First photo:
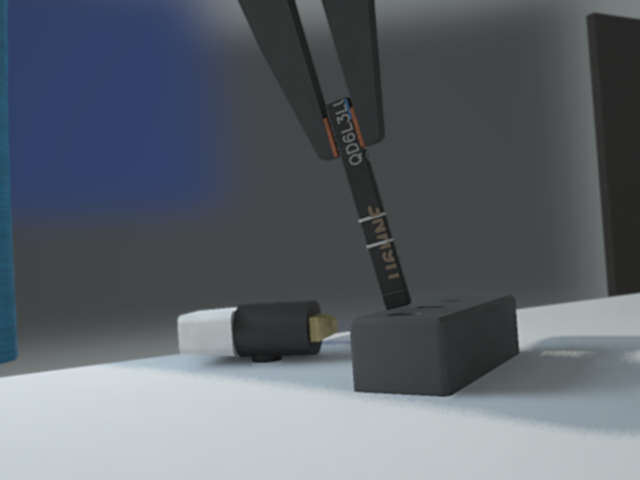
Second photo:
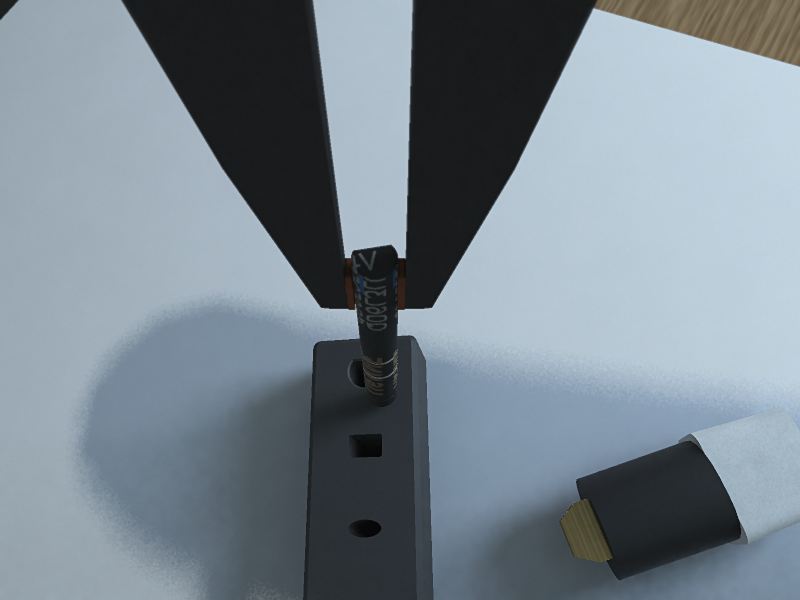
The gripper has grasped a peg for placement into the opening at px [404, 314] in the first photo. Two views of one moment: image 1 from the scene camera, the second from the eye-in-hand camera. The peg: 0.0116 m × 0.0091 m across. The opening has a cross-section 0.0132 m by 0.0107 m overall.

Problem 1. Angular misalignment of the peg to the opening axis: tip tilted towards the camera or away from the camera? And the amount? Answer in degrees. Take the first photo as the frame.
Away, 3 deg
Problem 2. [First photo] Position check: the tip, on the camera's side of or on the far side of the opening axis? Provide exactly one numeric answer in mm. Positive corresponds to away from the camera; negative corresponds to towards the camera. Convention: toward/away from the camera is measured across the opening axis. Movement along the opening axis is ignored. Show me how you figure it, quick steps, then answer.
The first photo: tip at x=399, y=306, opening at x=404, y=314
The second photo: tip at x=381, y=392, opening at x=365, y=370
Let g be the gap along the axis, d the offset away from the first photo's camera, and s the offset to the right in the first photo
s ≈ -2.0 mm
In the first photo it looks 3.4 mm out along the axis: 1.0 g + 0.1 d = 3.4
In the second photo it looks -10.1 mm out along the axis: 0.34 g - 0.91 d + 0.23 s = -10.1
Solving: g = 2.3 mm, d = 11.4 mm
=> 11.4
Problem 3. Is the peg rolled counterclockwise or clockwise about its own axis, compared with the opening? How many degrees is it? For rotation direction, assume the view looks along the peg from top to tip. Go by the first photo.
Counterclockwise, 11 deg
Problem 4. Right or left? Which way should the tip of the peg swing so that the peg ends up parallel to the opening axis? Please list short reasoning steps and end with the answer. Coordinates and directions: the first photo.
Tip at x=399, y=306
50 mm back along its center line: x=365, y=193
If it were straight, that would be at x=390, y=189
The difference has a component of 25.2 px left
At about 2.36 px/mm, that's 25.2 / 2.36 = 10.7 mm
Its top leans asin(10.7 / 50) = 12° that way, so its tip points right
=> Left
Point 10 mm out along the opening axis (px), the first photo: x=402, y=289
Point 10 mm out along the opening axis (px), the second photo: x=359, y=363
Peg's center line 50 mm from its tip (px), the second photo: x=378, y=332
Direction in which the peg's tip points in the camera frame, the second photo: [-0.01, 0.49, 0.87]
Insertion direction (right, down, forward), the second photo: [0.17, 0.37, 0.92]
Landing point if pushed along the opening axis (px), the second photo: x=382, y=394
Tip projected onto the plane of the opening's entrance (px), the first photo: x=399, y=312
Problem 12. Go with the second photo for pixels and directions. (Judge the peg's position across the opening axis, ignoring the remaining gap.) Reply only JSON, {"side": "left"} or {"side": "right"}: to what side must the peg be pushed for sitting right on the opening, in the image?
{"side": "left"}
